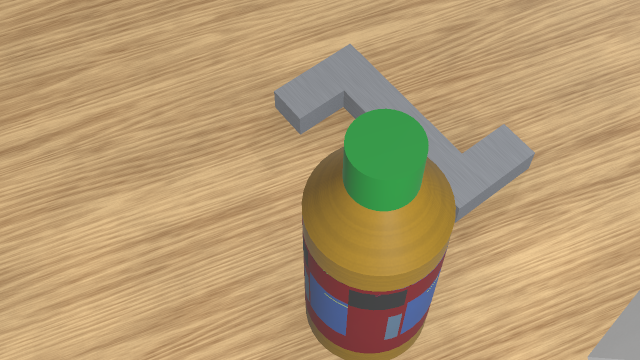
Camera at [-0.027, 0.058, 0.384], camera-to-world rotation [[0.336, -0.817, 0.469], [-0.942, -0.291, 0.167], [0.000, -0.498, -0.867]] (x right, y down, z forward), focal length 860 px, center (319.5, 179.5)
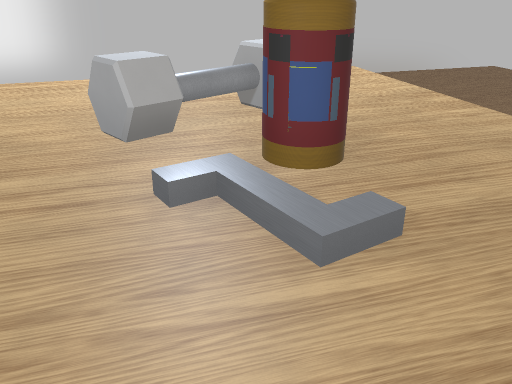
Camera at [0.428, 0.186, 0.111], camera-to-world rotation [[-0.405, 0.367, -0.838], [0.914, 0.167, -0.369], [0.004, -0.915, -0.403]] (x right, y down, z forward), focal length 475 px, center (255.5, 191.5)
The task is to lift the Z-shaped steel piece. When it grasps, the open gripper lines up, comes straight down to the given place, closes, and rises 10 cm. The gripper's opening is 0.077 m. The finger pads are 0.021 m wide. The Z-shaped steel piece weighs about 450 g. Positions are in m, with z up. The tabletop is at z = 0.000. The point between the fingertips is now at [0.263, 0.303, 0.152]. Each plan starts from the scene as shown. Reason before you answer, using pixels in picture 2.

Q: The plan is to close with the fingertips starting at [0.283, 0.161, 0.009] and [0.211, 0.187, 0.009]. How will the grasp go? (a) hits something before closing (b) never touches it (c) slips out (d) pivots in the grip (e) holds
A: Open fingertips: [353, 293] and [443, 222]
Their height above the table: 0.009 m
Way in: clear.
Between the pads: nothing. They close 0.004 m to the side of it.
Answer: b

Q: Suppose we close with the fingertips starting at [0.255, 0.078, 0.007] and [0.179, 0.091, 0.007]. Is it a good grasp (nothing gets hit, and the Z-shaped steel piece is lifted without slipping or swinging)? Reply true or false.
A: Open fingertips: [193, 221] and [277, 172]
Their height above the table: 0.007 m
Way in: clear.
The fingers overlap it by 0.008 m from their tips.
Width at the pads: 0.029 m
Once gripped, the pads press on it head-on.
Weight: about 450 g
Center of mass: [267, 199], 0.017 m horizontally from the middle of where it's gripped
The pads can hold that.
Answer: true

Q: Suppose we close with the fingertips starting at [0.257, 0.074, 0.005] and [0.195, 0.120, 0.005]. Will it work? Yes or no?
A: Open fingertips: [185, 224] and [316, 192]
Their height above the table: 0.005 m
Way in: clear.
The fingers overlap it by 0.010 m from their tips.
Width at the pads: 0.022 m
Once gripped, the pads press on it head-on.
Weight: about 450 g
Center of mass: [267, 199], 0.001 m horizontally from the middle of where it's gripped
The pads can hold that.
Answer: Yes

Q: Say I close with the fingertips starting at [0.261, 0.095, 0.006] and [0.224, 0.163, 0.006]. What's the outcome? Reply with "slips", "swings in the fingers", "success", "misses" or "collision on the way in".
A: Open fingertips: [219, 235] and [386, 229]
Their height above the table: 0.006 m
Way in: a finger hits the Z-shaped steel piece at [388, 214].
Answer: collision on the way in

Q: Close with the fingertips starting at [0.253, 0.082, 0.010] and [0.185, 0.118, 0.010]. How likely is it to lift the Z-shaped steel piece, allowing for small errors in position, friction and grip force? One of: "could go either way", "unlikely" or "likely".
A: Open fingertips: [202, 215] and [319, 178]
Their height above the table: 0.010 m
Way in: clear.
The fingers overlap it by 0.005 m from their tips.
Width at the pads: 0.023 m
Once gripped, the pads press on it head-on.
Weight: about 450 g
Center of mass: [267, 199], 0.001 m horizontally from the middle of where it's gripped
The pads can hold that.
Answer: likely

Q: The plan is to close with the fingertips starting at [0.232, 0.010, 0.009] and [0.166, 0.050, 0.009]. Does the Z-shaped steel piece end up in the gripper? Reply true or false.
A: Open fingertips: [111, 178] and [226, 153]
Their height above the table: 0.009 m
Way in: clear.
Between the pads: nothing. They close 0.004 m to the side of it.
Answer: false
